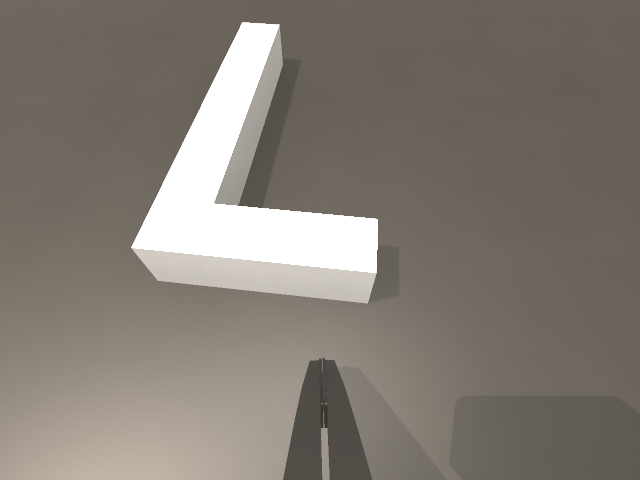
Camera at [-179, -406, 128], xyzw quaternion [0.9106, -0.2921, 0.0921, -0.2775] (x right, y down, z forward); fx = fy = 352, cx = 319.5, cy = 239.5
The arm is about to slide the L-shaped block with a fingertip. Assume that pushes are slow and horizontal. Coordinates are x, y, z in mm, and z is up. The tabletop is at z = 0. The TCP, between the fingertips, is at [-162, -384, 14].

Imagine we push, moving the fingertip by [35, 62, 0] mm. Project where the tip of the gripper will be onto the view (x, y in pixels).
[303, 195]

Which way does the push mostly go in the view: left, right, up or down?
up

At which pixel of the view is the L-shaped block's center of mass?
[244, 156]

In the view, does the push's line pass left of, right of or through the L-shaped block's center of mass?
Right of it

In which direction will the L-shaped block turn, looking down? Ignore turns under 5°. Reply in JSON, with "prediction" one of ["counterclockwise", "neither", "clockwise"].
{"prediction": "counterclockwise"}
